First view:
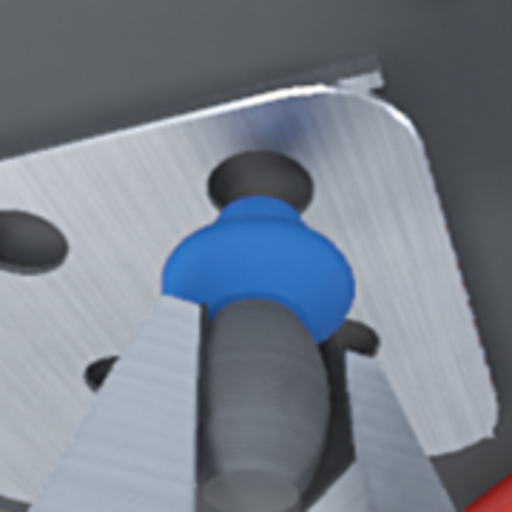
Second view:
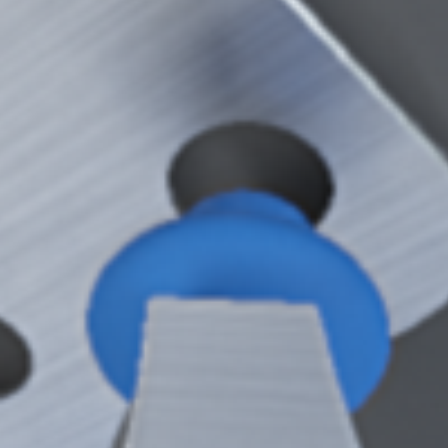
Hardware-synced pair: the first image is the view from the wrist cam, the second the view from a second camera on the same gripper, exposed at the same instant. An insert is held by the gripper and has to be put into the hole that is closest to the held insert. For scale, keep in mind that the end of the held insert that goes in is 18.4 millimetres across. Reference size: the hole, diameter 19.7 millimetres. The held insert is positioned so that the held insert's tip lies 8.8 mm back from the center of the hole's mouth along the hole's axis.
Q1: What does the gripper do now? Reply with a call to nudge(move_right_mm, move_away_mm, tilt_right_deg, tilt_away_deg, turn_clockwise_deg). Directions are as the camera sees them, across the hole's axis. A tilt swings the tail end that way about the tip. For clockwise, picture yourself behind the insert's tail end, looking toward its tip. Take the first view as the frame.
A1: nudge(-0.1, 0.2, 0, 0, 0)
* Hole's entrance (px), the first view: [260, 190]
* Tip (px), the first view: [259, 226]
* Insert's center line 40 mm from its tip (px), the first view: [252, 437]
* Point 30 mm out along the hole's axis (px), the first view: [255, 327]
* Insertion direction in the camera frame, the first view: [0.04, -0.69, 0.72]
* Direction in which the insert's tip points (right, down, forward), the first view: [0.04, -0.69, 0.72]
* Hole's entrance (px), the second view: [250, 188]
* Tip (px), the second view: [246, 241]
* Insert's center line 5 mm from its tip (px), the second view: [243, 273]
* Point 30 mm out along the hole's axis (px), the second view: [229, 387]
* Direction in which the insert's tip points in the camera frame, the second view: [0.09, -0.63, 0.77]
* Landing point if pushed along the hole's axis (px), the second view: [252, 188]
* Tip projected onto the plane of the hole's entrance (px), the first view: [261, 189]
